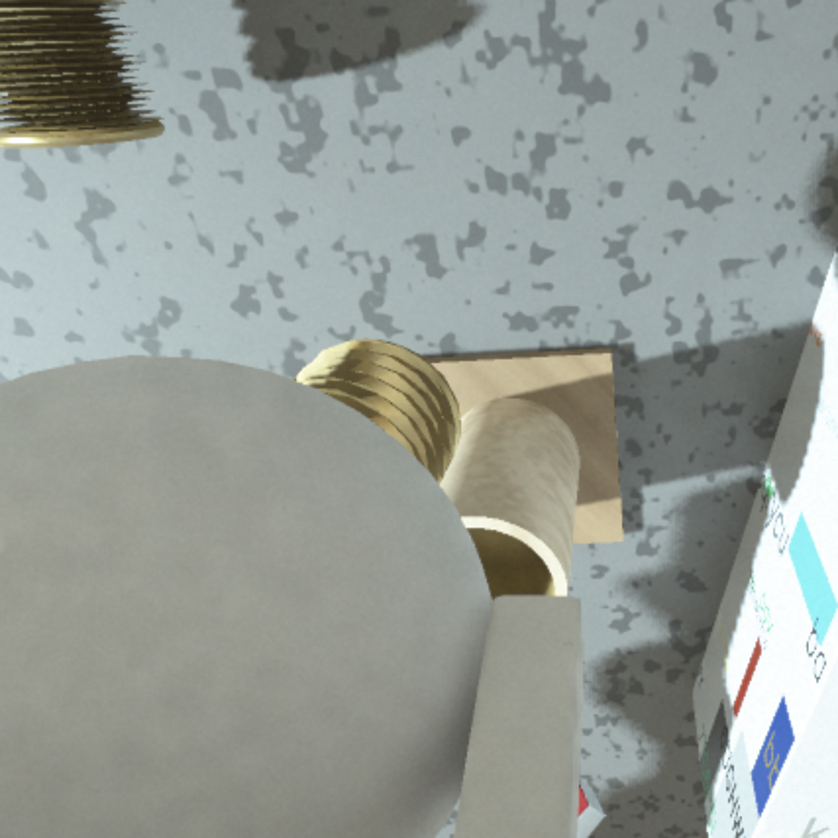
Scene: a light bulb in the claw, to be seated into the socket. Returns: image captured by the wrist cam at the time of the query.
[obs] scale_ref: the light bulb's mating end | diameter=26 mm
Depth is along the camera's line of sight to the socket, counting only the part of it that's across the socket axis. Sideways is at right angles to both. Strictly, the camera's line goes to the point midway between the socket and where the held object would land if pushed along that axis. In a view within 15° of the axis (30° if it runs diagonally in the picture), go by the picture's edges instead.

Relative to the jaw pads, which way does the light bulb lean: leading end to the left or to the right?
Right
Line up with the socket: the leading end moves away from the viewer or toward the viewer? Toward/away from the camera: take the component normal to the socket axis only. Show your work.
Leading end at (384, 414), socket at (481, 590)
Gap along the axis ≈ 0.8 mm
Pushed straight in, it lands at (385, 412)
Its miss has a component of 131.7 px toward the viewer
Scale that way ≈ 4.87 px/mm
Offset = 131.7 / 4.87 = 27.0 mm
Answer: Away
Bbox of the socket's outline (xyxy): [407, 528, 555, 646]
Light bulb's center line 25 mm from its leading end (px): (327, 489)
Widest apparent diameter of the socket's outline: 149 px
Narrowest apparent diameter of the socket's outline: 117 px
